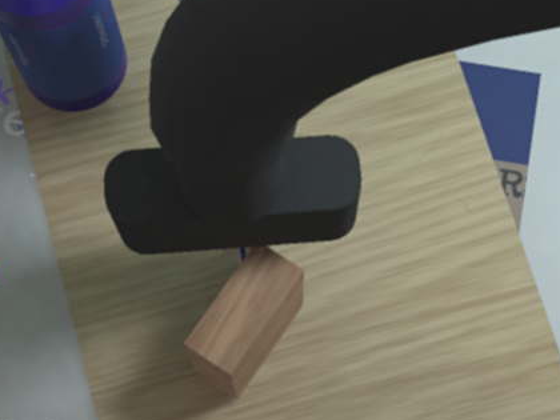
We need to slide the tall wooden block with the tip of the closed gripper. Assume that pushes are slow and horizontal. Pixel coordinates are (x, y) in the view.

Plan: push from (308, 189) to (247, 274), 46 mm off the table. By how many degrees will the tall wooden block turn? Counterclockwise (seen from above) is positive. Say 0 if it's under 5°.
12
